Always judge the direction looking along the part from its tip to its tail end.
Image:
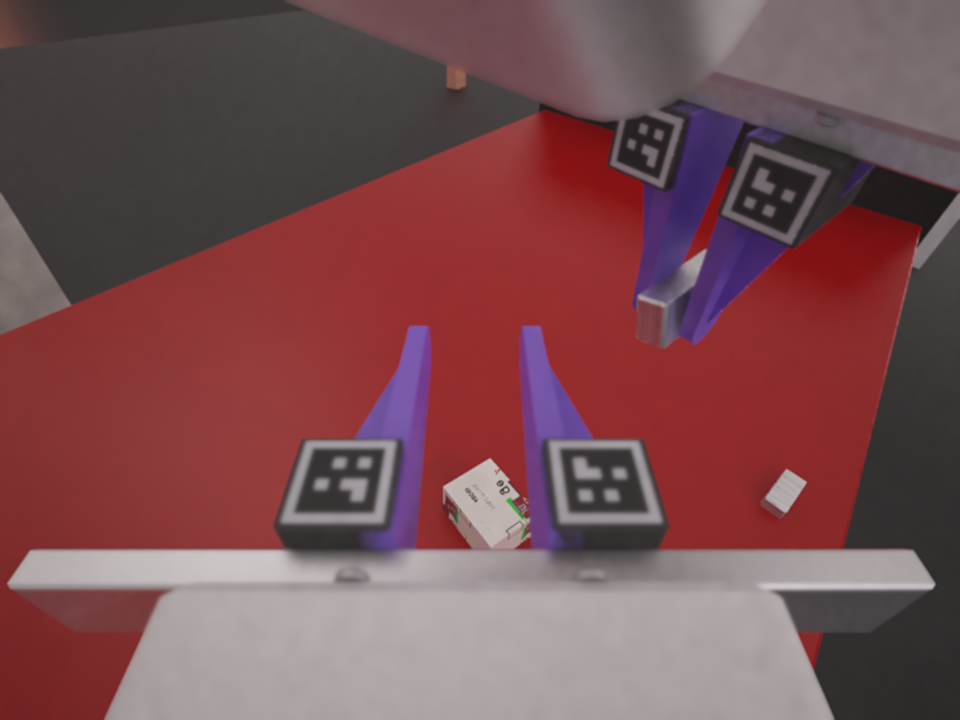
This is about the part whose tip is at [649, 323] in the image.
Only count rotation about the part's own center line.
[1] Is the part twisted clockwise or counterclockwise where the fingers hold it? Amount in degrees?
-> 14 deg counterclockwise
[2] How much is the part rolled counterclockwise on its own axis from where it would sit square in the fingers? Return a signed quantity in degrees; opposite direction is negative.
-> +14
